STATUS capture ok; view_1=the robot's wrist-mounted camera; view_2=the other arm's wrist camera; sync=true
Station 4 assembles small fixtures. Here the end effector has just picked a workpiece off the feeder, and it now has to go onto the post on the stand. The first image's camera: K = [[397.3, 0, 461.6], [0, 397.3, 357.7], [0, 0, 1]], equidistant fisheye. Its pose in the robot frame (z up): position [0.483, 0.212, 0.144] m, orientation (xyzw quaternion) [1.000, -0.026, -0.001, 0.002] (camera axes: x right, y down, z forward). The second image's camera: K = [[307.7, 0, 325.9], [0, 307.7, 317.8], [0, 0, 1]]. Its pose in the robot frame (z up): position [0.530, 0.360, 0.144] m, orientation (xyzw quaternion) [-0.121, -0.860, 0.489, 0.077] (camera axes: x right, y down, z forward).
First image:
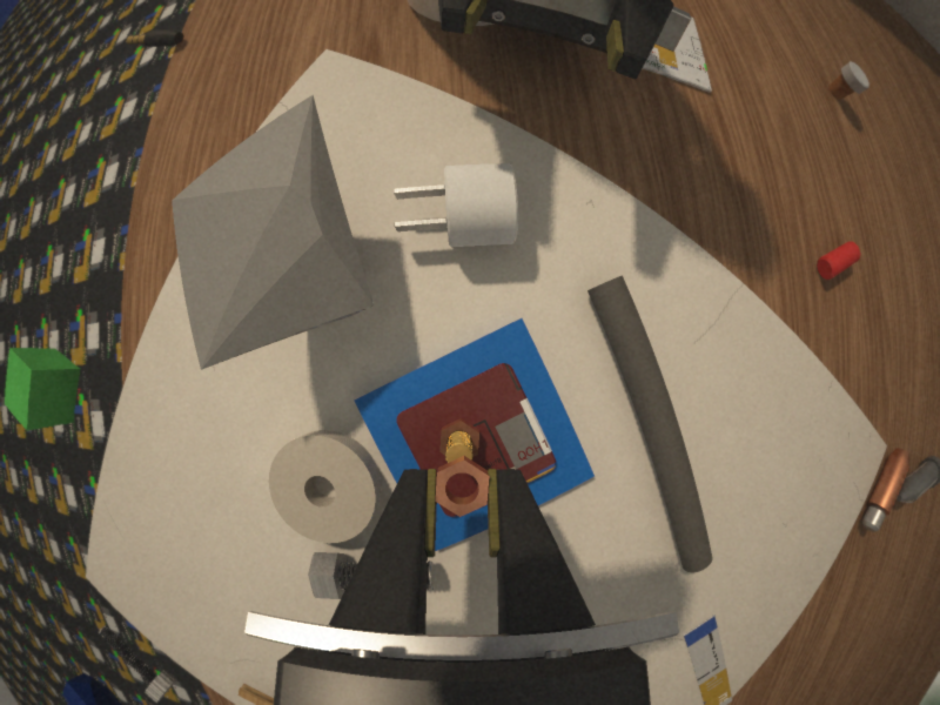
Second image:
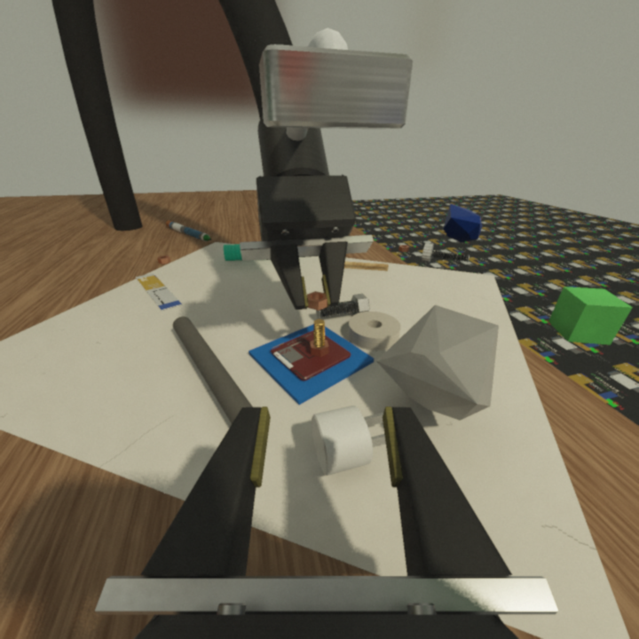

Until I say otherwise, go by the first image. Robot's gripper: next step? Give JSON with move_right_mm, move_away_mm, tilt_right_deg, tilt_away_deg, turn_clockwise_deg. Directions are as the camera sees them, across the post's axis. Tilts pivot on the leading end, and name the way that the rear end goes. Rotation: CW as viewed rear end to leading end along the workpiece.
{"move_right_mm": -0.9, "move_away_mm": -4.3, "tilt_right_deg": 0, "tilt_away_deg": 4, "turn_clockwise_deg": 0}
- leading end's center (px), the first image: (462, 482)
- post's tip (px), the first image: (459, 456)
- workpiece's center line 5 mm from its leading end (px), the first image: (462, 487)
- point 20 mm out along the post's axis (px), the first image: (458, 477)
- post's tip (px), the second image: (319, 321)
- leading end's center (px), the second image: (316, 304)
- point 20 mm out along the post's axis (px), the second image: (319, 296)
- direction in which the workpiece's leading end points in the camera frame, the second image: [-0.03, 0.82, 0.57]
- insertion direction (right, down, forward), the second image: [-0.01, 0.86, 0.51]
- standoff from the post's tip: 11.2 mm
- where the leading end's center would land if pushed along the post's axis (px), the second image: (316, 318)
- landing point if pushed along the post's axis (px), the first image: (462, 470)
